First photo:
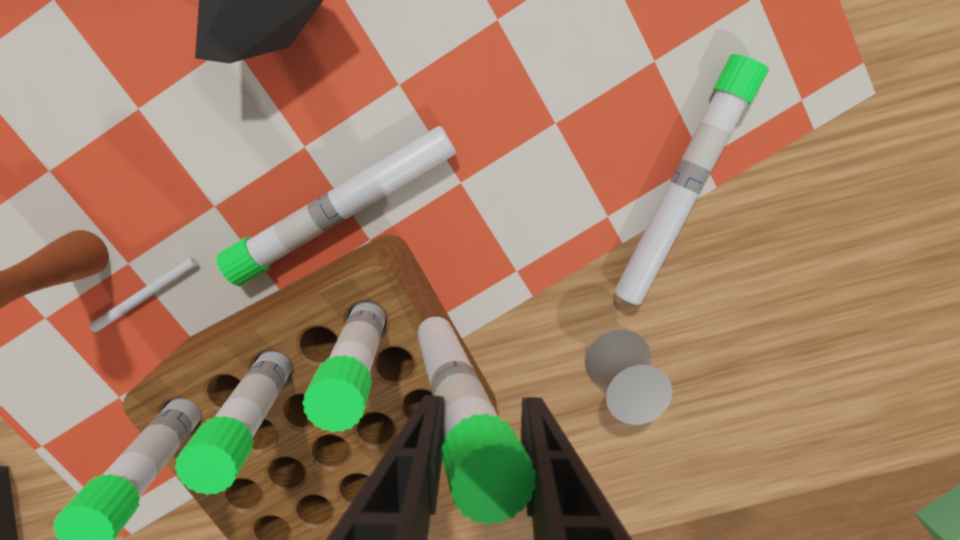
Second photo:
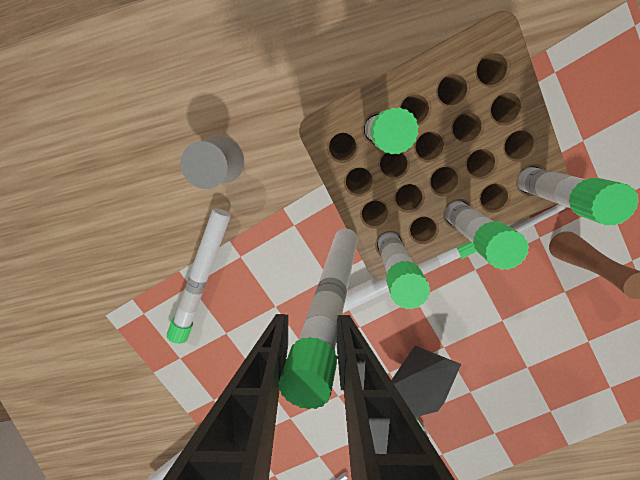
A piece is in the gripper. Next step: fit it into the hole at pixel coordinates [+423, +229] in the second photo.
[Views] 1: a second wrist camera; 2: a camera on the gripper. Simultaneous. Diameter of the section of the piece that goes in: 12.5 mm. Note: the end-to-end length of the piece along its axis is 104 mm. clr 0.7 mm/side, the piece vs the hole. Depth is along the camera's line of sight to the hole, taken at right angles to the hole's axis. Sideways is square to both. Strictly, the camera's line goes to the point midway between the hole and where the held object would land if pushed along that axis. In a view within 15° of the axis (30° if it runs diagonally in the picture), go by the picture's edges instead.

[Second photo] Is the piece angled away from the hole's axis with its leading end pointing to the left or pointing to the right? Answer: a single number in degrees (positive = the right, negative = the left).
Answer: 10
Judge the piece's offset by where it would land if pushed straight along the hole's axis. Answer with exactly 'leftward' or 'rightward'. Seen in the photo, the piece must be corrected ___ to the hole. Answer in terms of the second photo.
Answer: rightward
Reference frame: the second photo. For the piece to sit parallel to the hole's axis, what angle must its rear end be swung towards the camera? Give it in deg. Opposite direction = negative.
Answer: 4
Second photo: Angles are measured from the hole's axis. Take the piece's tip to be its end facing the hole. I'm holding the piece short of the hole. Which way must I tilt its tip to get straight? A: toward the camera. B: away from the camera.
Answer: B
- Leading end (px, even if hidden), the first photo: (434, 333)
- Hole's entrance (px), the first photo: (318, 346)
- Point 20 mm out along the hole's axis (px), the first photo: (304, 371)
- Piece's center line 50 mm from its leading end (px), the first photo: (453, 381)
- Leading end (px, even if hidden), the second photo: (346, 238)
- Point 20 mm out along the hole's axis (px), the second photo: (433, 241)
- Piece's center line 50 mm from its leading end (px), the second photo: (332, 288)
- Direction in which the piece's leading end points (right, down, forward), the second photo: [0.19, -0.41, 0.89]
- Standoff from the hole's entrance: 2.3 mm
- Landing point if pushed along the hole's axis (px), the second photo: (346, 237)
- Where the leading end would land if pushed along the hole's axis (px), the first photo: (435, 330)
